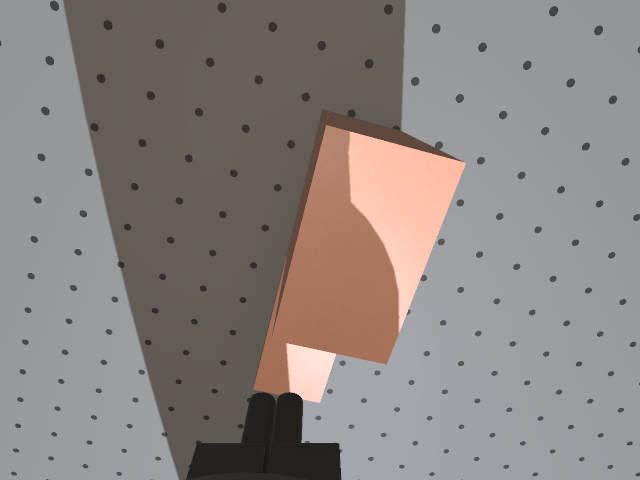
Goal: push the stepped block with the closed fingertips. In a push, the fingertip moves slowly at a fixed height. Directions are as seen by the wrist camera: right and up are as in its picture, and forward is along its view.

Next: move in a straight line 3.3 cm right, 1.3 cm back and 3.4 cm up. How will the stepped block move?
It slides, and turns counterclockwise by about 15° (seen from above).

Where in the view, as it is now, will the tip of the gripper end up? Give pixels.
(380, 306)
